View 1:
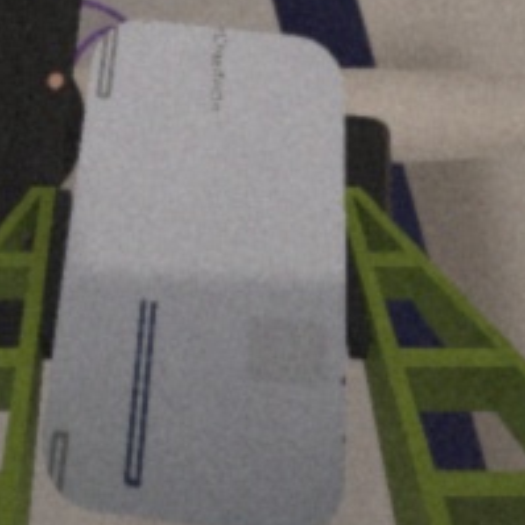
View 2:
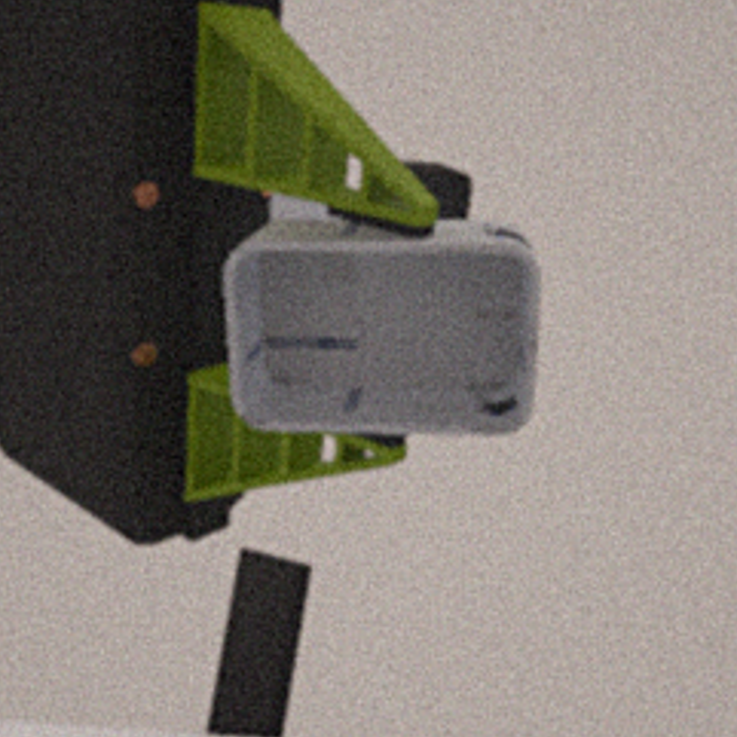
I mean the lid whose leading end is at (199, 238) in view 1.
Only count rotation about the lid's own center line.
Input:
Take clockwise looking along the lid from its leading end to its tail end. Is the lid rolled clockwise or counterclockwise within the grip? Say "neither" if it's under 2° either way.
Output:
Counterclockwise
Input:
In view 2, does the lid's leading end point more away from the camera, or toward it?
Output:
Toward
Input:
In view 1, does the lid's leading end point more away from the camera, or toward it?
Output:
Away
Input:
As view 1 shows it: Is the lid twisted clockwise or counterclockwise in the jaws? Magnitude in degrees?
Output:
Clockwise, 6°
